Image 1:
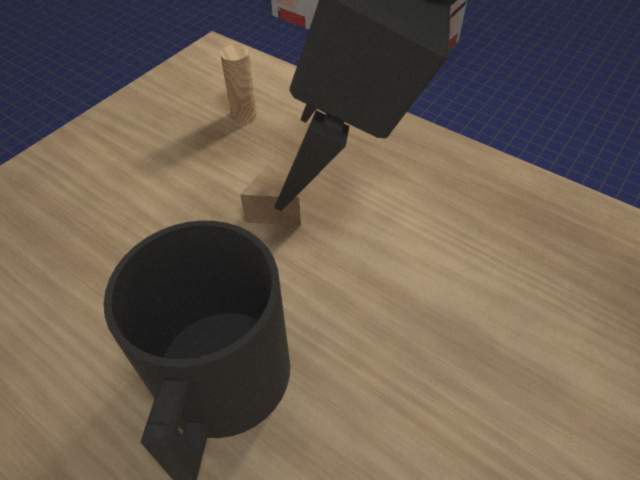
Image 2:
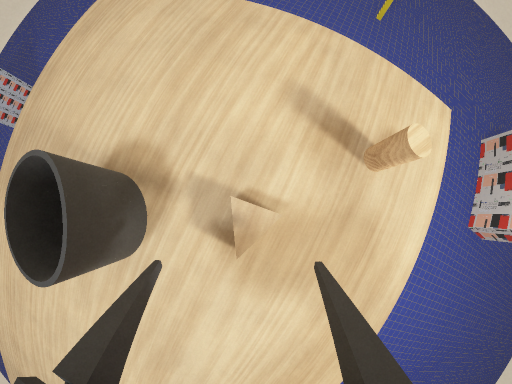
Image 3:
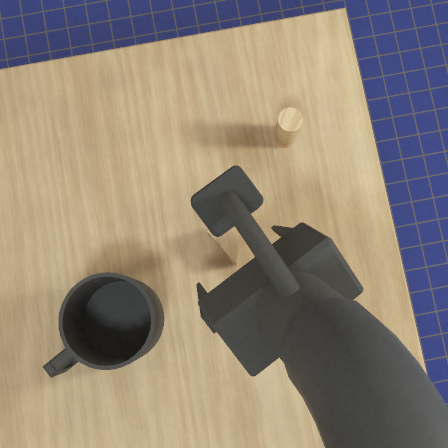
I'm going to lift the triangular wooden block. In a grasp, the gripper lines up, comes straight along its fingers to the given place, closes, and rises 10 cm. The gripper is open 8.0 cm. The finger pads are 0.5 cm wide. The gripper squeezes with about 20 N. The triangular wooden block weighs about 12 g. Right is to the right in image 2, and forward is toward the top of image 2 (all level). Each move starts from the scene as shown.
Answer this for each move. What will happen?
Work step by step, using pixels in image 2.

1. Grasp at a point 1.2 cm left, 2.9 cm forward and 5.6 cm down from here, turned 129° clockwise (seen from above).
Open fingertips: (194, 248) and (259, 166)
Their height above the table: 0.6 cm
Way in: a finger hits the mug at (66, 226).
Answer: A finger hits the mug on the way in.

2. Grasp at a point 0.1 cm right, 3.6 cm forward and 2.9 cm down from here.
Open fingertips: (180, 197) and (304, 196)
Their height above the table: 3.3 cm
Way in: clear.
Between the pads: nothing. They close 0.2 cm short of it.
Answer: The fingers miss it, and close on air.

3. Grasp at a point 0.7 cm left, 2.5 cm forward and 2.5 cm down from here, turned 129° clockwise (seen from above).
Open fingertips: (188, 263) and (268, 164)
Their height above the table: 3.7 cm
Way in: clear.
Between the pads: nothing. They close 0.7 cm short of it.
Answer: The fingers miss it, and close on air.
